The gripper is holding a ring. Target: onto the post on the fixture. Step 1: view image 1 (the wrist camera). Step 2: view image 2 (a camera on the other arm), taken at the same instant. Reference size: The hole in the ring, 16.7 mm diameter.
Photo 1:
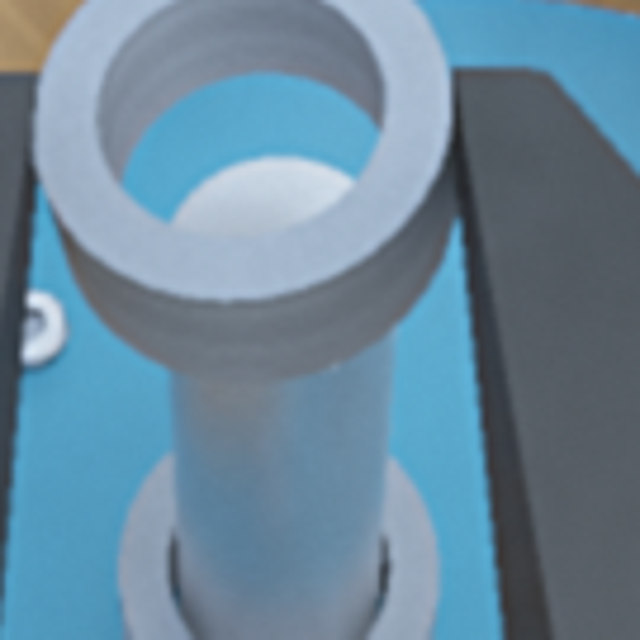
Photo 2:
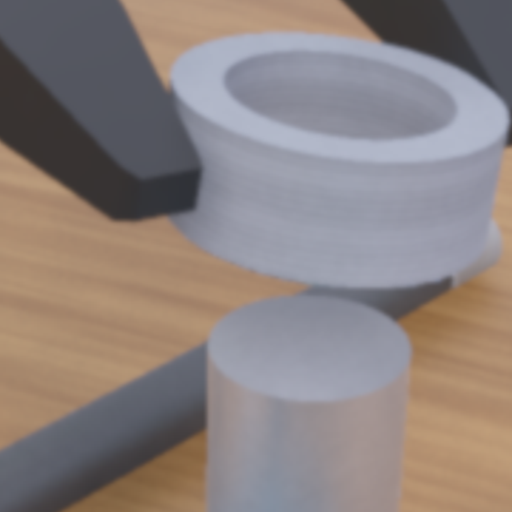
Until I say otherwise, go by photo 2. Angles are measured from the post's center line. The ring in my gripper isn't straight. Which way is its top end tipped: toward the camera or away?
Away from the camera.
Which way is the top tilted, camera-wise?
Away from the camera.
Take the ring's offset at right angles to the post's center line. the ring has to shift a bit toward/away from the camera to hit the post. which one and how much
toward, 1.9 mm
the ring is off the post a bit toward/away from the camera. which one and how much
away, 1.9 mm
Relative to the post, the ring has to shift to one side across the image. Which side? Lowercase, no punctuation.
left
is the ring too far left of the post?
no
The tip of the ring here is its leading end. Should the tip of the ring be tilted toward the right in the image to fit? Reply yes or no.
yes
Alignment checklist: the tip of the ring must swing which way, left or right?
right
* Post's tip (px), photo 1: [281, 263]
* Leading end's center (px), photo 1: [257, 193]
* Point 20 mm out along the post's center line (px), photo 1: [283, 76]
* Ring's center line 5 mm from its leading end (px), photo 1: [248, 147]
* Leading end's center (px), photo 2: [325, 216]
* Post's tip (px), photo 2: [310, 345]
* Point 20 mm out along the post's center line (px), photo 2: [320, 101]
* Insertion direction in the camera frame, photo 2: [-0.08, 0.84, 0.54]
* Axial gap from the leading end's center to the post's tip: 10.0 mm
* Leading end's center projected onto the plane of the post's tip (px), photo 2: [319, 333]
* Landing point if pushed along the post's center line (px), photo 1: [257, 282]
